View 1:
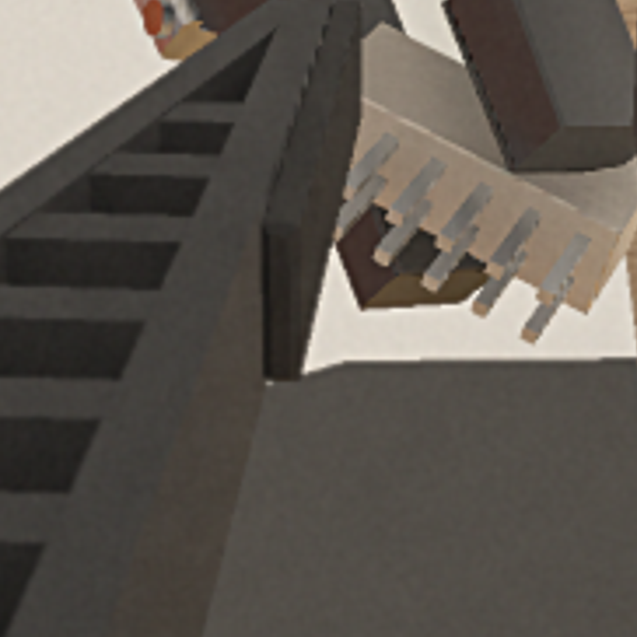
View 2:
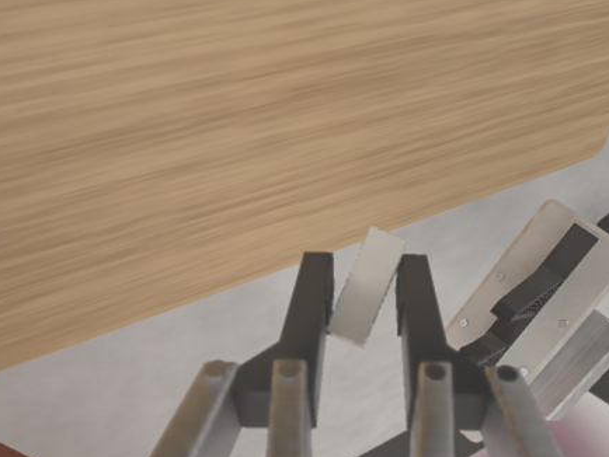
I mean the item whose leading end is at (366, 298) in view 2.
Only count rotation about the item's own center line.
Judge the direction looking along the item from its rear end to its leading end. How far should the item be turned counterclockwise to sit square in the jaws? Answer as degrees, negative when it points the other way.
21
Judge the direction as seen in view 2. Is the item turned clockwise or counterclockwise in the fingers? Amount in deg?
21 degrees clockwise
